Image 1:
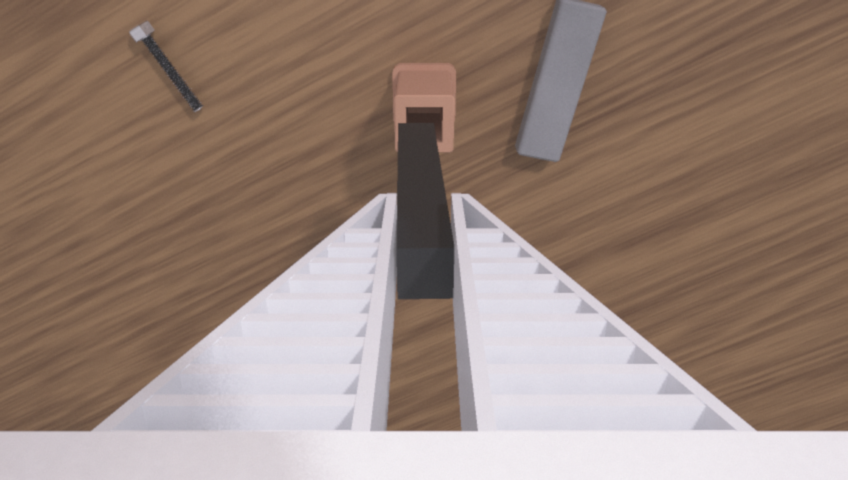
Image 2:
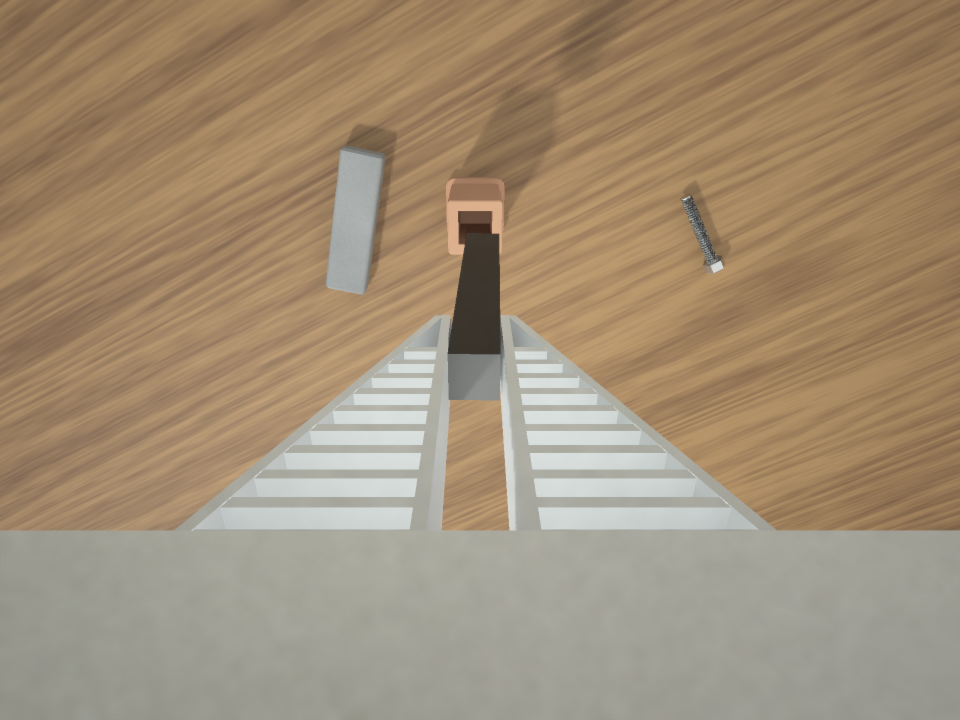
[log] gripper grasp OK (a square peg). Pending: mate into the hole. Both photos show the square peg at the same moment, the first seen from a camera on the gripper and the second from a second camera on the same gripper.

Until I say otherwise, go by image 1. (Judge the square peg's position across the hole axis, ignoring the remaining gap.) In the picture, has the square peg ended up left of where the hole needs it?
Yes

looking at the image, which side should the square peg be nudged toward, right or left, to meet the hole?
right

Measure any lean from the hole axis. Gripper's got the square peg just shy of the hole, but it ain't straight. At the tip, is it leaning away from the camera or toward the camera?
Away

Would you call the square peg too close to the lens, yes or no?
Yes

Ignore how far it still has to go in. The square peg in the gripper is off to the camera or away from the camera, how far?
To the camera, 2.0 mm.

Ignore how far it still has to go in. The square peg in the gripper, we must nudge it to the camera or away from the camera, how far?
Away from the camera, 2.0 mm.

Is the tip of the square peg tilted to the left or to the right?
The tip is tilted to the left.

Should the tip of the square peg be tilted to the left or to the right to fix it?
The tip should be tilted to the right.

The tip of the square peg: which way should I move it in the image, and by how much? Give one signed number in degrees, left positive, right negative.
-2°
